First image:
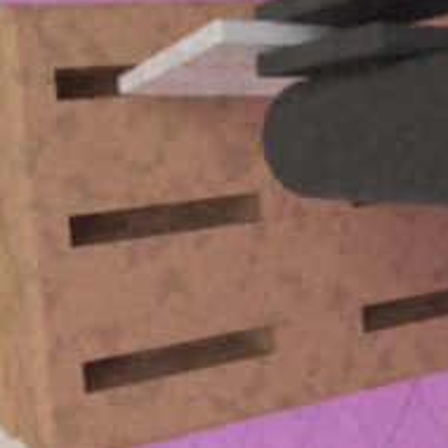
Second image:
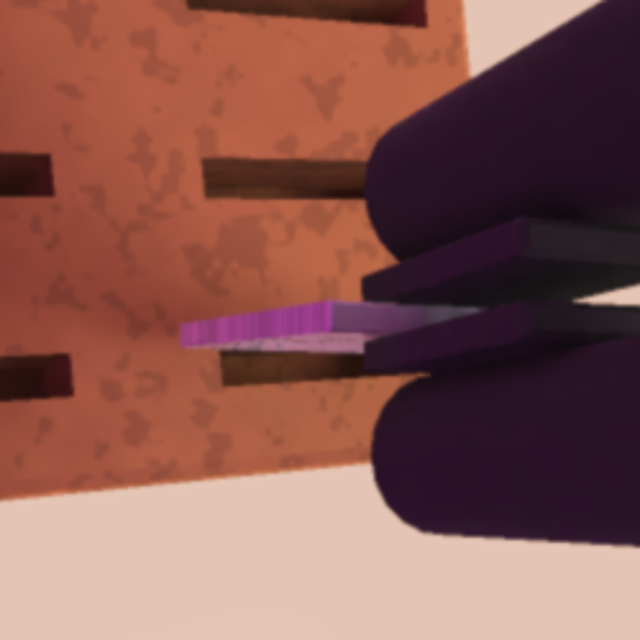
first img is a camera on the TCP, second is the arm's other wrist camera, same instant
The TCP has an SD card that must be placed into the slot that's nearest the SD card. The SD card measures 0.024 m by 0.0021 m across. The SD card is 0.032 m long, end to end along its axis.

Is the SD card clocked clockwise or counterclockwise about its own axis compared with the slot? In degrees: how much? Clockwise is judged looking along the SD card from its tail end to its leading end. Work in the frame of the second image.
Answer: 4° clockwise
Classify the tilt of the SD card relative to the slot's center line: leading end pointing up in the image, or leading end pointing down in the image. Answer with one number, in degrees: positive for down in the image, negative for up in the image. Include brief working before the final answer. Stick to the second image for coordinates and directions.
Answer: Leading end at (302, 340)
20 mm back along its center line: (402, 330)
If it were straight, that would be at (399, 311)
The difference has a component of 19.0 px down in the image
At about 12.63 px/mm, that's 19.0 / 12.63 = 1.5 mm
Its tail end leans asin(1.5 / 20) = 4° that way, so its leading end points up in the image
Answer: -4
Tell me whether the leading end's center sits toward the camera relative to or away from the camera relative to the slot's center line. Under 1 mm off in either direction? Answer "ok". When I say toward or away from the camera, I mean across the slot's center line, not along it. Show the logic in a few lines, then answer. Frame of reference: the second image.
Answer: The second image: leading end at (302, 340), slot at (344, 359)
The first image: leading end at (212, 87), slot at (157, 78)
Let g be the gap along the axis, d the offset away from the second image's camera, and s the offset downward in the second image
s ≈ -2.8 mm
In the second image it looks -3.4 mm out along the axis: 0.43 g + 0.9 d + 0.02 s = -3.4
In the first image it looks 6.3 mm out along the axis: 0.34 g - 0.94 d = 6.3
Solving: g = 3.6 mm, d = -5.4 mm
Answer: Toward
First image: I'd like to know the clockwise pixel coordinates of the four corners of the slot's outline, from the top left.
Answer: (53, 68), (248, 58), (251, 87), (56, 101)
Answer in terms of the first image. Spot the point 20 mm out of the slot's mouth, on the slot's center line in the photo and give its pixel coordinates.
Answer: (219, 62)
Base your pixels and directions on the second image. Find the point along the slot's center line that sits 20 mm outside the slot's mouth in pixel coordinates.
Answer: (443, 335)
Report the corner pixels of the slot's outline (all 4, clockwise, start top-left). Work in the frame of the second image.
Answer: (218, 345), (456, 333), (459, 371), (222, 387)
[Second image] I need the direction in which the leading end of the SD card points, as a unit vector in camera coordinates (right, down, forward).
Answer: [-0.47, -0.05, 0.88]
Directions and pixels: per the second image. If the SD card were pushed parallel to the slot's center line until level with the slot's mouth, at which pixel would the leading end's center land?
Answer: (288, 344)
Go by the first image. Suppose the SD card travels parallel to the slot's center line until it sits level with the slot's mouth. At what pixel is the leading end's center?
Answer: (201, 89)
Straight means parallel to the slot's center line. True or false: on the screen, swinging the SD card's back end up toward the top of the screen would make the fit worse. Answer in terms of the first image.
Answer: True
